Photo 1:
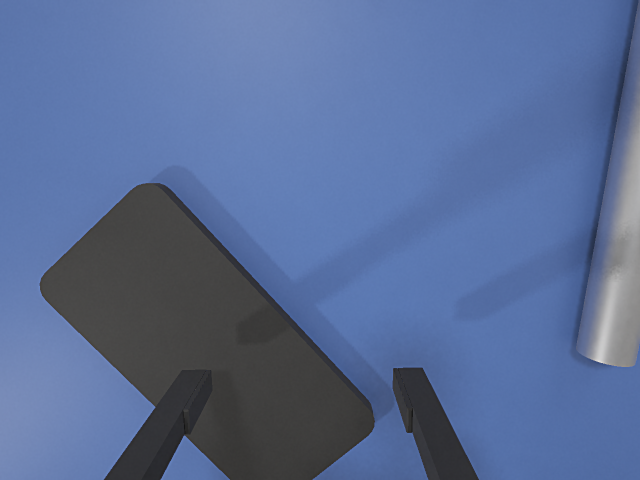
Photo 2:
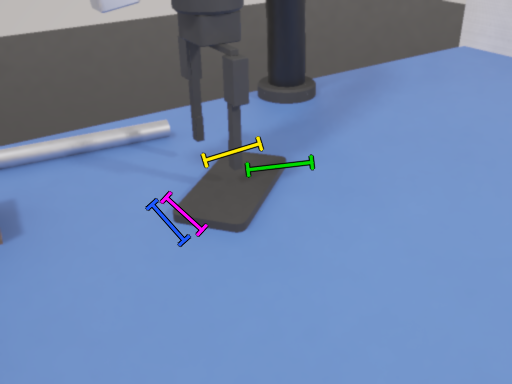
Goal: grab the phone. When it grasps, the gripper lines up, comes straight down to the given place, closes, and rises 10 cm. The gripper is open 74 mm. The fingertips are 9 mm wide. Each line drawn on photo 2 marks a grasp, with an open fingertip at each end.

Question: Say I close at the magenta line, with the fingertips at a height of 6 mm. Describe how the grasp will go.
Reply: It slips out as the fingers close.
